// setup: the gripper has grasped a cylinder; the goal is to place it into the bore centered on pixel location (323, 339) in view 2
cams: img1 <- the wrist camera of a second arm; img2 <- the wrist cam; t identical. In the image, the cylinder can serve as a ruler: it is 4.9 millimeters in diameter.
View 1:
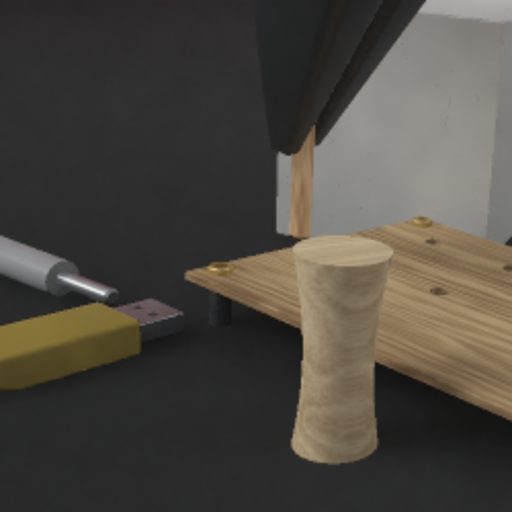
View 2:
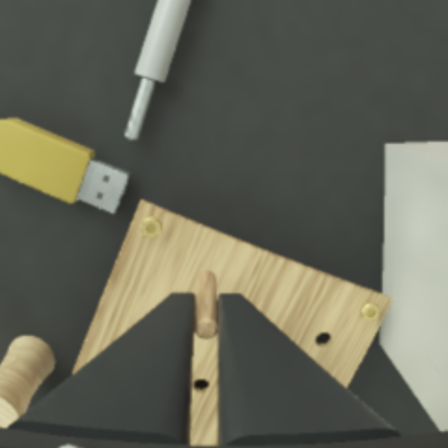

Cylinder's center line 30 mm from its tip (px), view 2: [206, 322]
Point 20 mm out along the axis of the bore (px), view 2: [338, 371]
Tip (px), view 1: [300, 236]
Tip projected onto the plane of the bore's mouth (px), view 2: [207, 270]
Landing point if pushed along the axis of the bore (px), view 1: [299, 263]

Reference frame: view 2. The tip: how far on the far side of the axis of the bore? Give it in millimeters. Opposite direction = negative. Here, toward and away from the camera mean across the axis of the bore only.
-31

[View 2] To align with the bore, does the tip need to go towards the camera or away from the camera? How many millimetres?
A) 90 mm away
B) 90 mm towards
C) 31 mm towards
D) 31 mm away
D

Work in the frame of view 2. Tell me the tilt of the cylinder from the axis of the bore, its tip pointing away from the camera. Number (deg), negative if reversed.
0

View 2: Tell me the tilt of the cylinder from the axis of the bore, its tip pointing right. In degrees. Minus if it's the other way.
0
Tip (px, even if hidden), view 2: [206, 278]
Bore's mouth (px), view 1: [434, 241]
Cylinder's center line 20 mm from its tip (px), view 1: [302, 155]
